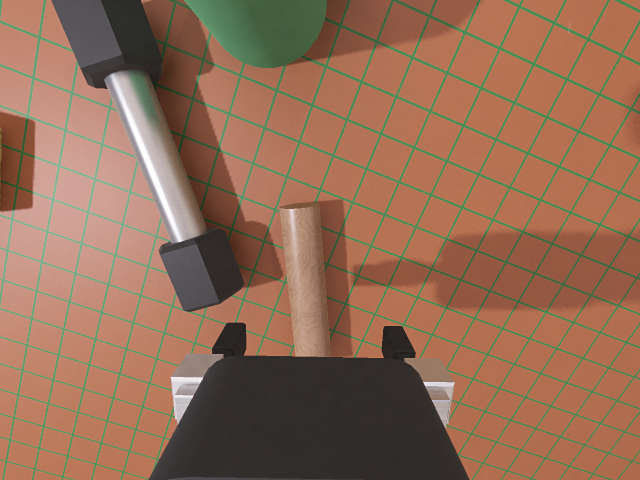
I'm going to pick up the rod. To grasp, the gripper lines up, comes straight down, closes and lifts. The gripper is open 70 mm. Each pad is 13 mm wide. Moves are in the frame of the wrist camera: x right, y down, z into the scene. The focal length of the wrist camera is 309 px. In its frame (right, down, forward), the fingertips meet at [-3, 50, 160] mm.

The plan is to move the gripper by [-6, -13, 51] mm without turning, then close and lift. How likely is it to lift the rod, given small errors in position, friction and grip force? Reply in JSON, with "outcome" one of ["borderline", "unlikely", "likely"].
{"outcome": "unlikely"}
